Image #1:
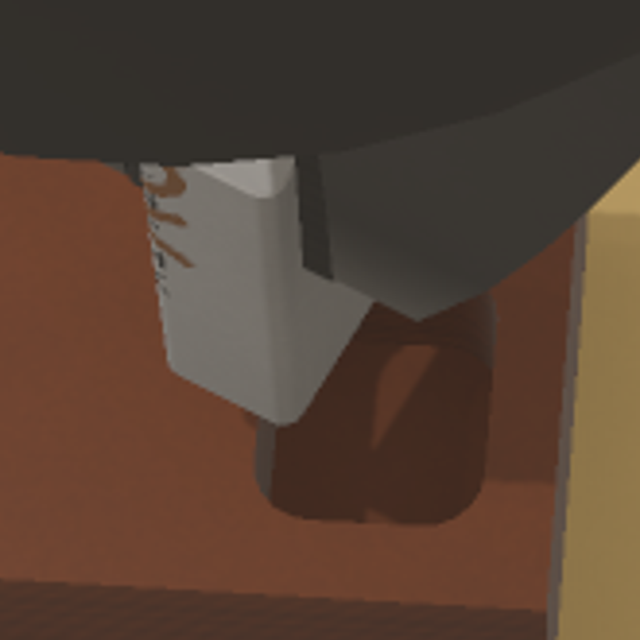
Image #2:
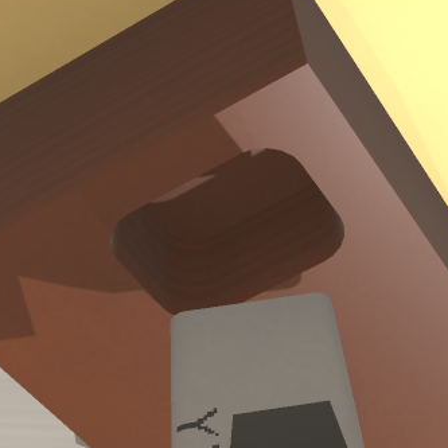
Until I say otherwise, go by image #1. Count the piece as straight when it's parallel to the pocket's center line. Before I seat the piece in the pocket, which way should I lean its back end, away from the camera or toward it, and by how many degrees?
Away from the camera, by 2 degrees.
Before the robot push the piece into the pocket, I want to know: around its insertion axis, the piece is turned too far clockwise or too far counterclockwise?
Too far clockwise
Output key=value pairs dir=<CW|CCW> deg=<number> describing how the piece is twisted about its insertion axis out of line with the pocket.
dir=CW deg=25
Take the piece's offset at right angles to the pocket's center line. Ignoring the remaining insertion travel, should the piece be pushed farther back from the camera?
No.
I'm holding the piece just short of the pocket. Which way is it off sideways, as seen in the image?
Left.
